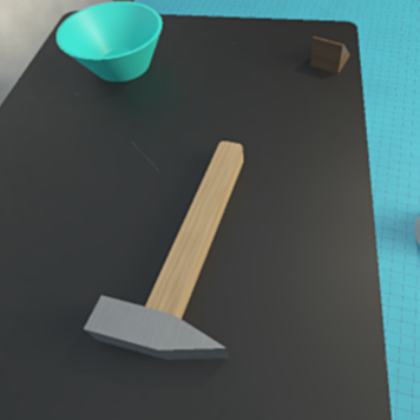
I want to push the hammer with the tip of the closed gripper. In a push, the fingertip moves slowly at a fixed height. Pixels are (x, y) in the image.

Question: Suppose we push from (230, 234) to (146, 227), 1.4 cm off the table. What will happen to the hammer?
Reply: It slides, and turns counterclockwise by about 40° (seen from above).
